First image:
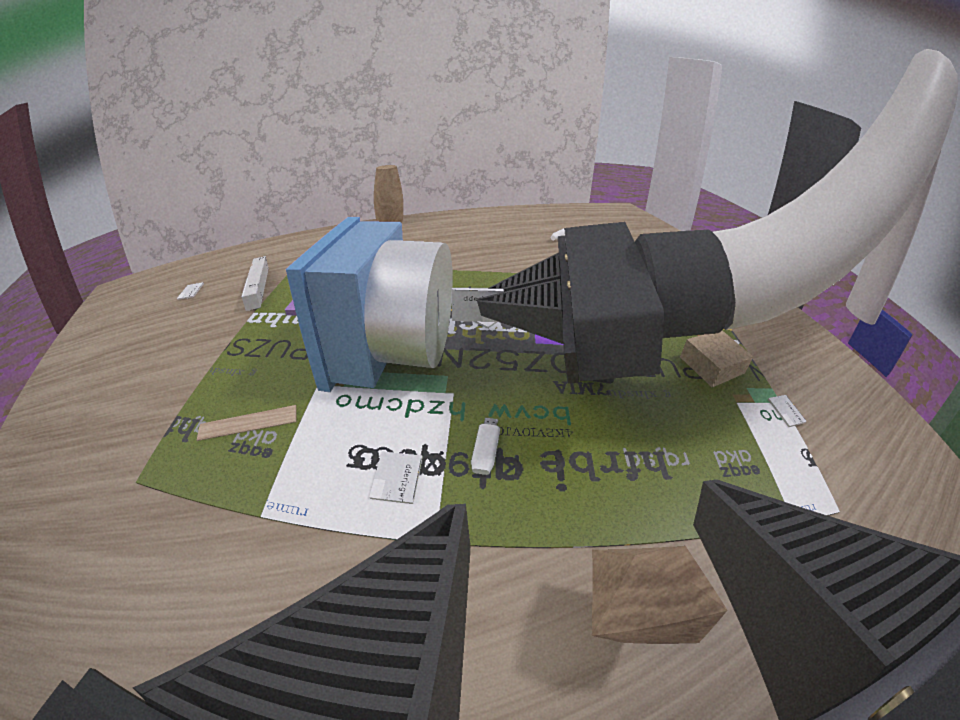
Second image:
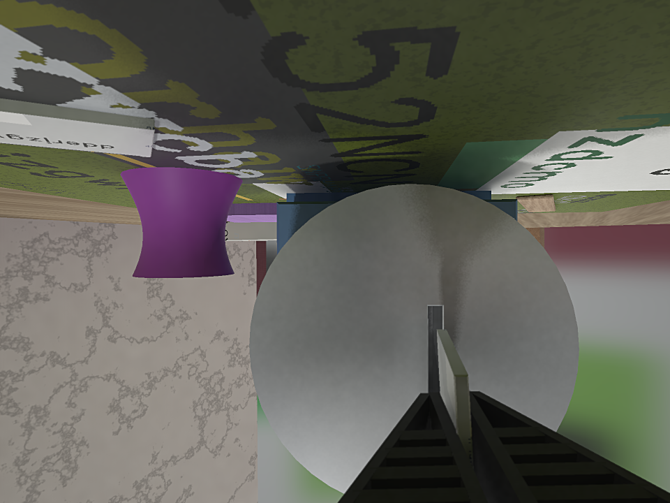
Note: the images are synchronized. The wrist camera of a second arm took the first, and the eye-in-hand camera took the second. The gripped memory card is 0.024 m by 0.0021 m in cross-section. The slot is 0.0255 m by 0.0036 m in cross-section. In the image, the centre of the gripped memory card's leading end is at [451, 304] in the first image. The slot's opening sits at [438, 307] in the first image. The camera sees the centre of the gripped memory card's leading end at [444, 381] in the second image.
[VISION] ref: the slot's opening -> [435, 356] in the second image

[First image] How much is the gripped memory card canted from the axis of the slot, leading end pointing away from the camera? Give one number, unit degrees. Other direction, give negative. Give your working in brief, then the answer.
If it were straight, the gripped memory card would be seen about 80° from end-on
It's seen about 86° from end-on
Its tail end leans 86 - 80 = 6° further from the camera, so its leading end points nearer to the camera
Answer: -6
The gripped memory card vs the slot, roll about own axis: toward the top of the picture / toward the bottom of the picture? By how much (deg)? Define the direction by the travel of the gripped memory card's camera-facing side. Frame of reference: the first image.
down, 3 degrees
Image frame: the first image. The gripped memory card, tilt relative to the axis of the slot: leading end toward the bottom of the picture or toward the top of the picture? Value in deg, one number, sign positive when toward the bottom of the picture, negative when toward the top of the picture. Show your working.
Leading end at [451, 304]
10 mm back along its center line: [467, 305]
If it were straight, that would be at [467, 306]
The difference has a component of 1.1 px toward the top of the picture
At about 1.58 px/mm, that's 1.1 / 1.58 = 0.7 mm
Its tail end leans asin(0.7 / 10) = 4° that way, so its leading end points toward the bottom of the picture
Answer: 4
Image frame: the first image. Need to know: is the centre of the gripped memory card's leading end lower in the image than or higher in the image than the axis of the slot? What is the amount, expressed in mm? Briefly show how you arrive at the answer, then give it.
Leading end at [451, 304], slot at [438, 307]
Gap along the axis ≈ 8.9 mm
Pushed straight in, it lands at [438, 303]
Its miss has a component of 4.1 px toward the top of the picture
Scale that way ≈ 1.56 px/mm
Offset = 4.1 / 1.56 = 2.6 mm
Answer: higher, 2.6 mm
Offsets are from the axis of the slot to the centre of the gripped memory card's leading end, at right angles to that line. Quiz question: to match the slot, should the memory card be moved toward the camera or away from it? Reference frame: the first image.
Away from it
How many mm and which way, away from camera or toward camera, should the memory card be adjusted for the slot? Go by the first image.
1.8 mm away from the camera.
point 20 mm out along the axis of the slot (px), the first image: [469, 310]
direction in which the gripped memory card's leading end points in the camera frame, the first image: [-1.00, -0.03, -0.01]
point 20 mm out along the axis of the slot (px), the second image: [455, 384]
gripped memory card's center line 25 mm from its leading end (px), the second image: [459, 433]
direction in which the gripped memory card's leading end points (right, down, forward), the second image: [0.18, -0.01, 0.98]
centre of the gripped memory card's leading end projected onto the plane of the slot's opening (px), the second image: [436, 369]
